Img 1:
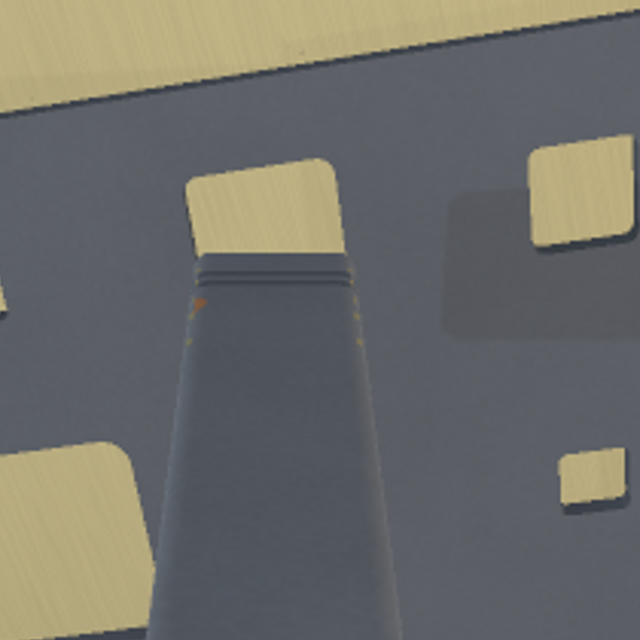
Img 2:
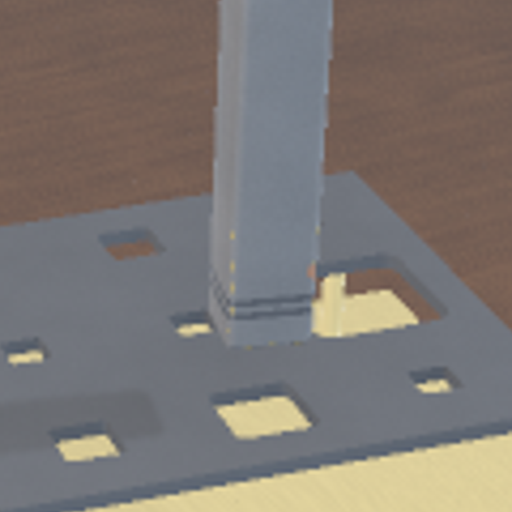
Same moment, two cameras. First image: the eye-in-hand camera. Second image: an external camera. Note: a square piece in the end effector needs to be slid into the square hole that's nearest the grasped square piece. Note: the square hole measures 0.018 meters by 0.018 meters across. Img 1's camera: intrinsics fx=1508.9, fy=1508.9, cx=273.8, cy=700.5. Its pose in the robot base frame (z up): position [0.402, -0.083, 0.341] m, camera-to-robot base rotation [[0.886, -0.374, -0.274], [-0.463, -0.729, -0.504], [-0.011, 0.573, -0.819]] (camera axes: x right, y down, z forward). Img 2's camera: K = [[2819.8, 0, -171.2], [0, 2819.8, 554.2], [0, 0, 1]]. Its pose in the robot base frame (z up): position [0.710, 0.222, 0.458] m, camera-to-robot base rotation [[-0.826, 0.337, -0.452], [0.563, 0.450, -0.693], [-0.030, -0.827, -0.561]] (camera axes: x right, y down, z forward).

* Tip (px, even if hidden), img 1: (274, 326)
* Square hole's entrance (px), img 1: (268, 244)
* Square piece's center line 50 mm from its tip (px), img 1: (274, 544)
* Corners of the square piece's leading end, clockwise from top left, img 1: (203, 258), (345, 258), (341, 391), (207, 391)
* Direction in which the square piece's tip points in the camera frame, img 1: [0.00, -0.57, 0.82]
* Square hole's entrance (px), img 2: (263, 409)
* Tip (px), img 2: (259, 326)
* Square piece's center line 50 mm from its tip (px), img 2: (271, 96)
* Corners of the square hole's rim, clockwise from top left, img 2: (205, 395), (287, 380), (323, 424), (239, 439)
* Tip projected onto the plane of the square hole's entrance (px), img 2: (254, 400)
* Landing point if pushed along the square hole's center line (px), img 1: (275, 274)

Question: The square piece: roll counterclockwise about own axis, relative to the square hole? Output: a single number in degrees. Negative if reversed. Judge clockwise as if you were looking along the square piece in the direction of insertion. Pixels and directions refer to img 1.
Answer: -8.8

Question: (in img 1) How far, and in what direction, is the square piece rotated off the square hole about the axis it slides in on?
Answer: 8.8 degrees clockwise

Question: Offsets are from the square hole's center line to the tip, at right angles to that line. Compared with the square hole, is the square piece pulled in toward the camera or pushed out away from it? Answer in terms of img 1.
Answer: Pushed out

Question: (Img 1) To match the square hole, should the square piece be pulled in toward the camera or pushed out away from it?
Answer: Pulled in

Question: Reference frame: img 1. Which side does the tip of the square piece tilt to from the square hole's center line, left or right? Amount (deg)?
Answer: Left, 0.6°
